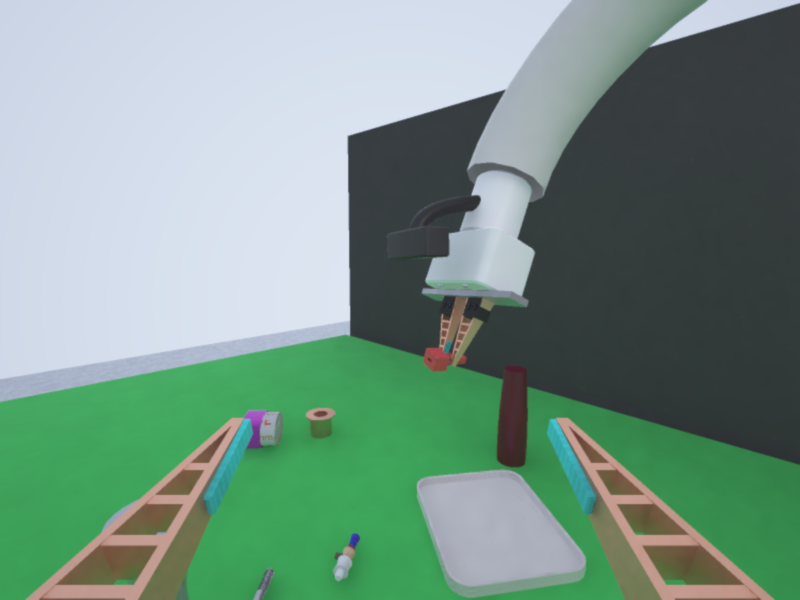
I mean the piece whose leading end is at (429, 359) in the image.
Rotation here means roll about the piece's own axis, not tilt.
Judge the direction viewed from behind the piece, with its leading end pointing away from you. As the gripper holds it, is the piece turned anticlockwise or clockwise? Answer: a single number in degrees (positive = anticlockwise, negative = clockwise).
20
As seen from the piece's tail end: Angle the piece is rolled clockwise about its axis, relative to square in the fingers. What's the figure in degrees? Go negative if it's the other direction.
-20
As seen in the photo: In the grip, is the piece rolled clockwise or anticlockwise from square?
clockwise
